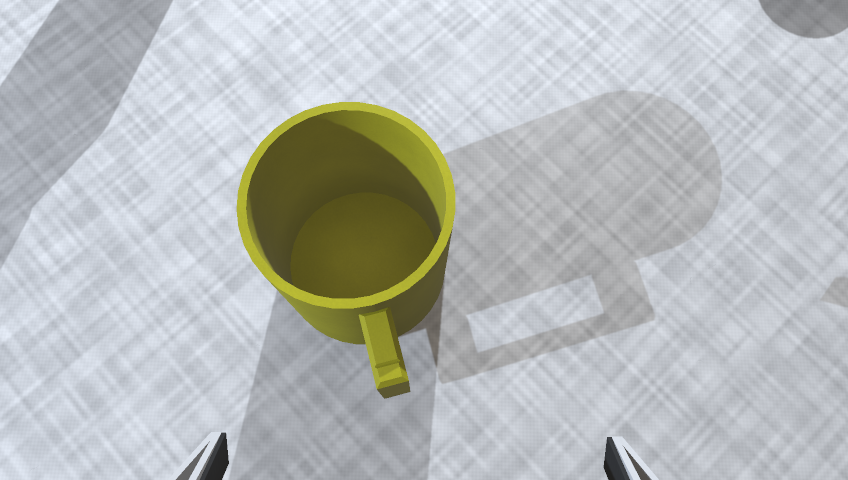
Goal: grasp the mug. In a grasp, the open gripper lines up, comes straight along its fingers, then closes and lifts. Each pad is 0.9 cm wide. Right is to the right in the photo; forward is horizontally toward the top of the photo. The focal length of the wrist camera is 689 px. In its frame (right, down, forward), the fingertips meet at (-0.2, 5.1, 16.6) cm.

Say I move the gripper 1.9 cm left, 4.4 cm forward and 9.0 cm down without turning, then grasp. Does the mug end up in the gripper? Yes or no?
Yes

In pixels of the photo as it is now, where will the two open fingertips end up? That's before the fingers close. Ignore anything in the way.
(248, 323) and (484, 326)

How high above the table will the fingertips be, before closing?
7.1 cm

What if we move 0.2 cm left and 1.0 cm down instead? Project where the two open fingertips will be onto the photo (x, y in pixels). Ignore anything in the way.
(229, 447) and (586, 451)

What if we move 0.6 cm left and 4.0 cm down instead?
(242, 444) and (548, 448)

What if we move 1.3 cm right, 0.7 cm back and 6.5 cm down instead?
(318, 466) and (594, 469)
